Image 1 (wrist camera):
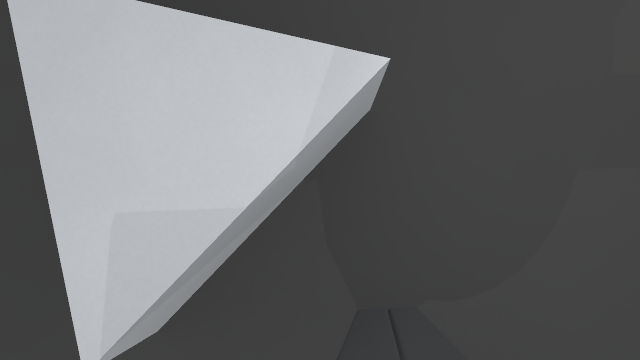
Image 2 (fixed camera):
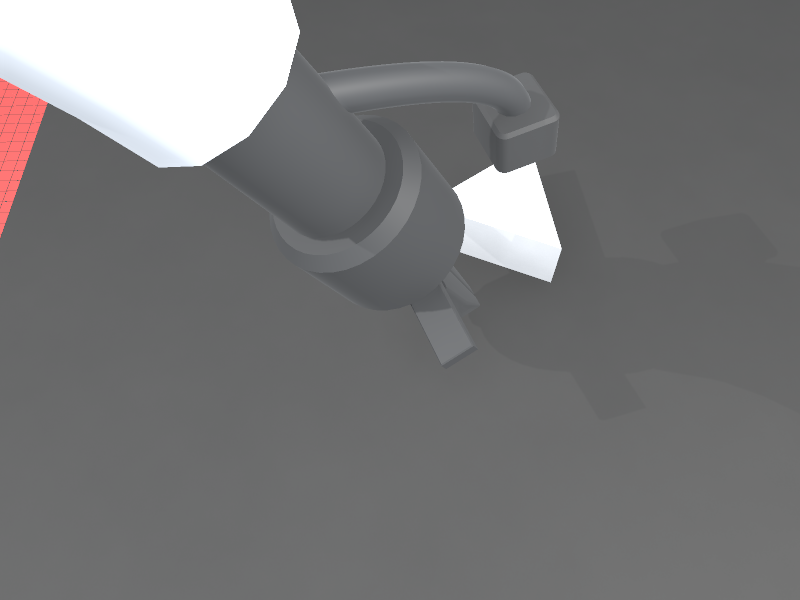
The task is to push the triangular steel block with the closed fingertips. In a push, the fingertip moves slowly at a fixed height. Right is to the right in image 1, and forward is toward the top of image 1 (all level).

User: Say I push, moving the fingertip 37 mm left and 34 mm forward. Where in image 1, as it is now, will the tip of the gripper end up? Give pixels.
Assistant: [224, 179]

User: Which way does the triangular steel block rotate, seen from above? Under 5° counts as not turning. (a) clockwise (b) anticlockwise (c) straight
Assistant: c

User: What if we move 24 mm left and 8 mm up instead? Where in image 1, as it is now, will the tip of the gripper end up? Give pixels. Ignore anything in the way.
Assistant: [271, 339]

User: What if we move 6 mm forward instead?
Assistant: [385, 299]
